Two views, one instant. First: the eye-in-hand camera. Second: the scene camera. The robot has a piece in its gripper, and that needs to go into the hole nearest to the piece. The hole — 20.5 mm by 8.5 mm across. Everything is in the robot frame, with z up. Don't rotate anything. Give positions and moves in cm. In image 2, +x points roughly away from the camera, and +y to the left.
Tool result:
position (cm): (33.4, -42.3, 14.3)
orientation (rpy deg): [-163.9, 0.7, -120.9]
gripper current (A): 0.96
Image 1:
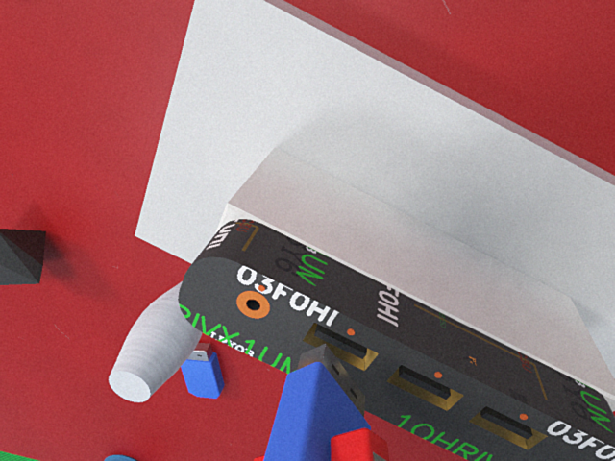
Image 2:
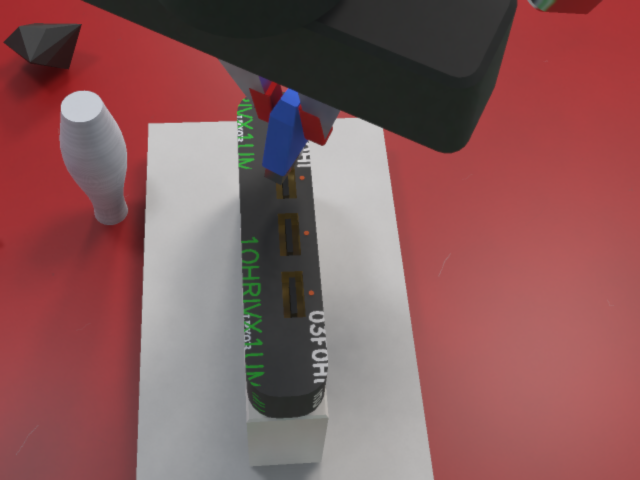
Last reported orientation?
[-163.9, 0.7, -120.9]
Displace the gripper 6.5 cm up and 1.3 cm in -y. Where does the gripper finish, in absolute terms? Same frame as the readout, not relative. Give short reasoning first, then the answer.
Now at (33.4, -42.3, 14.3)
Move by (0.0, -1.3, 6.5)
x: 33.4 + 0.0 = 33.4
y: -42.3 - 1.3 = -43.6
z: 14.3 + 6.5 = 20.8
So: (33.4, -43.6, 20.8)
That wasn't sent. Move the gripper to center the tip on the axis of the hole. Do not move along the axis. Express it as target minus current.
(0.0, -0.1, 0.0)
